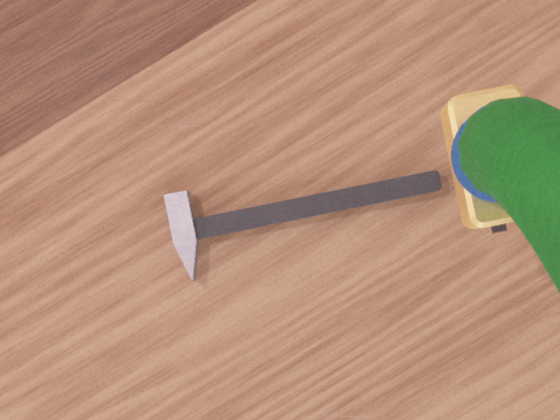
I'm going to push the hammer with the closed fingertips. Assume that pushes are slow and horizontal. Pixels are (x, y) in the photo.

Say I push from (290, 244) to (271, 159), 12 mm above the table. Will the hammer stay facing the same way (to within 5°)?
No

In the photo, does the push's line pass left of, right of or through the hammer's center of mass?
Right of it

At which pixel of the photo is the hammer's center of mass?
(204, 224)
